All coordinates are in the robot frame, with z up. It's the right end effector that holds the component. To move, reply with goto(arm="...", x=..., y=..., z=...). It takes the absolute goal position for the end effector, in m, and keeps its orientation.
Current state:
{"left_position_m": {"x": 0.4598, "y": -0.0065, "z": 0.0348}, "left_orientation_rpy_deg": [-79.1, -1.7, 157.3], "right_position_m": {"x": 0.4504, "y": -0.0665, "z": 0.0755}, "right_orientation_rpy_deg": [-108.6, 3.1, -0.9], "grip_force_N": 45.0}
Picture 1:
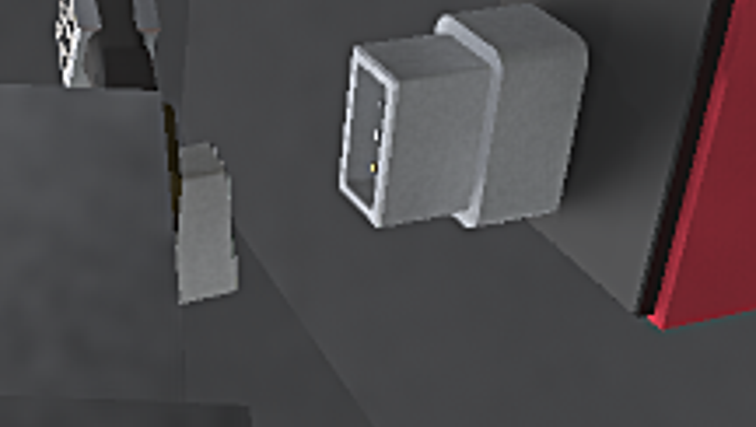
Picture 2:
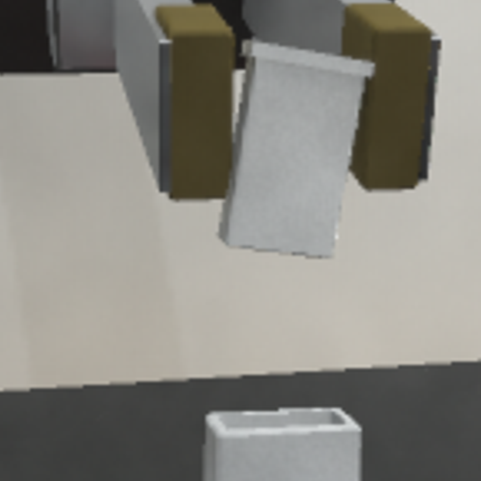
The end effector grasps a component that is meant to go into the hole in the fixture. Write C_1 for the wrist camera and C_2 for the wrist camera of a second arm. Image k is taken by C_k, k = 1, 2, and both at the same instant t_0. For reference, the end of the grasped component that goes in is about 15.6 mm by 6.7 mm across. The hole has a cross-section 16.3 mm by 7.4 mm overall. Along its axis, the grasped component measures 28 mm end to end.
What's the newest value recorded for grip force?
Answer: 45.0 N
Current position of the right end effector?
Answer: {"x": 0.4504, "y": -0.0665, "z": 0.0755}
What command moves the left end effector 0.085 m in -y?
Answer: goto(arm="left", x=0.4598, y=-0.0915, z=0.0348)
